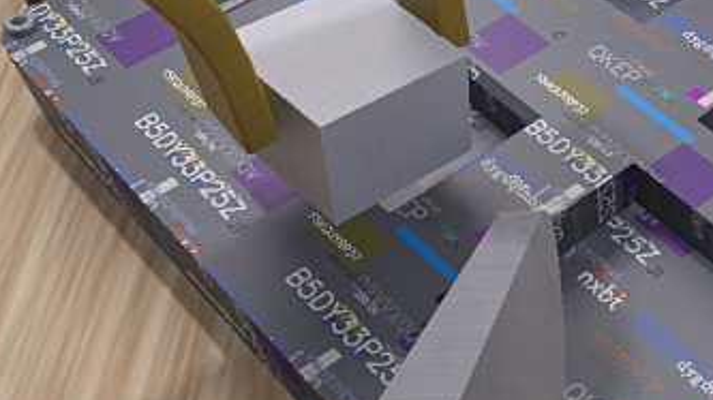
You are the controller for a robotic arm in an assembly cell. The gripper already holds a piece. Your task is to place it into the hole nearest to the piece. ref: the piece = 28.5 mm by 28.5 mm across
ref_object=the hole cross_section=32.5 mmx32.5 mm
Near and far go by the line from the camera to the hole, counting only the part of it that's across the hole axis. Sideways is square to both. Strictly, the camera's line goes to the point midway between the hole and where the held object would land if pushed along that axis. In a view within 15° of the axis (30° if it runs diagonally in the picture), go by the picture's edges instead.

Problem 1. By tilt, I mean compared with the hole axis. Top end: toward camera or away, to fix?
toward

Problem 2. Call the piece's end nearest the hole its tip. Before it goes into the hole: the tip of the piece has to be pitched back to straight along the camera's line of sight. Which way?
Away from the lens

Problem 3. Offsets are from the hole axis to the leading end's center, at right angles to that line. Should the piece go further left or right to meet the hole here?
right

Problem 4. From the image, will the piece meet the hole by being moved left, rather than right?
No

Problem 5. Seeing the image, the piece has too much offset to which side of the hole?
The left

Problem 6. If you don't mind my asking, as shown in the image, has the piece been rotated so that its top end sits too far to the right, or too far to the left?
Its top end sits 7° too far to the right.

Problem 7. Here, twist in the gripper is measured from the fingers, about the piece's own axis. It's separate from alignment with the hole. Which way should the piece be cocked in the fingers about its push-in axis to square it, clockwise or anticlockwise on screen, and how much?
clockwise, 6°

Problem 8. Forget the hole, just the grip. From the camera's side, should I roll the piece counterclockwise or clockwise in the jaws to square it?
clockwise

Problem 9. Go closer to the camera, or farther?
Farther.

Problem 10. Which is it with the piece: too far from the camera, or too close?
Too close to the camera, 14 mm.

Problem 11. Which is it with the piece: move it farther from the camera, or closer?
Move it farther from the camera, 14 mm.

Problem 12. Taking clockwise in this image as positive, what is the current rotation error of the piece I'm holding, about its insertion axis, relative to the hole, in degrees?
-3°
